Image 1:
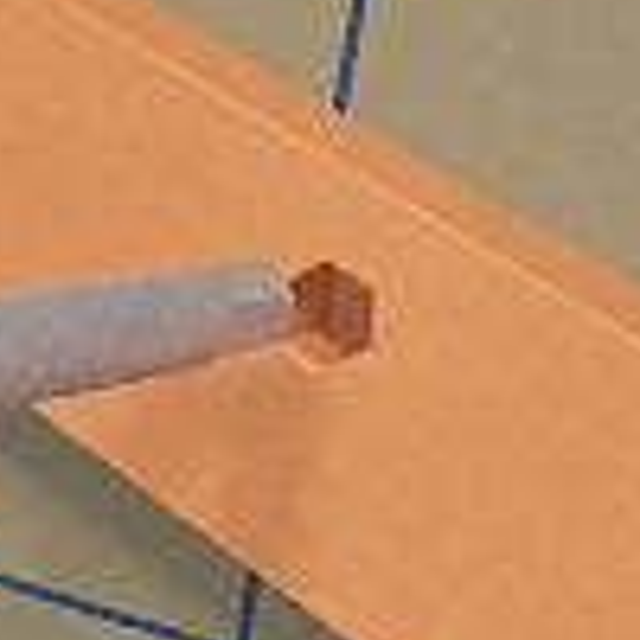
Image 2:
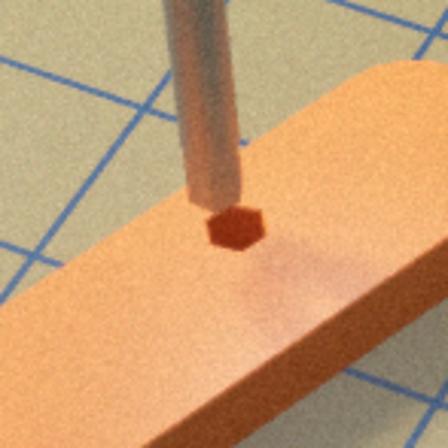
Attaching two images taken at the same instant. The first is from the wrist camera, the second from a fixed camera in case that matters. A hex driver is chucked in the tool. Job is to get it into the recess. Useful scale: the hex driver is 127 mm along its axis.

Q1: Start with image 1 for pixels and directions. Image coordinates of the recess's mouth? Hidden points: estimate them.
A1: (322, 317)

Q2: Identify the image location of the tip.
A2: (250, 305)

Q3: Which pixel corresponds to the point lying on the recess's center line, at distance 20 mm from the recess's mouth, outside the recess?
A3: (182, 345)

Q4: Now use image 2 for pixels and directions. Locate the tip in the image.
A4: (216, 193)

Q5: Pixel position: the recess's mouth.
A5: (236, 227)

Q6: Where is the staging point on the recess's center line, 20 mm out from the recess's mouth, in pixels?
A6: (224, 121)

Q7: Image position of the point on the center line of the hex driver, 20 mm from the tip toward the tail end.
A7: (203, 84)

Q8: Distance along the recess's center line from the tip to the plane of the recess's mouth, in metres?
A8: 0.0077 m

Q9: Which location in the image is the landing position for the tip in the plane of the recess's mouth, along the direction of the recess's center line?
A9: (221, 233)

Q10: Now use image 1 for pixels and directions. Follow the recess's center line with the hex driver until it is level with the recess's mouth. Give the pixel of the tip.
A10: (302, 296)

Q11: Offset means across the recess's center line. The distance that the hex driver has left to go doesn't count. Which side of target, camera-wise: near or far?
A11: Far.

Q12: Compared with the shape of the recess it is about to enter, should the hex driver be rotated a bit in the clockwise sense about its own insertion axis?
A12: No

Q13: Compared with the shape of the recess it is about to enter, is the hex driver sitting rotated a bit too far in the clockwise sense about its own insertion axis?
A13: Yes
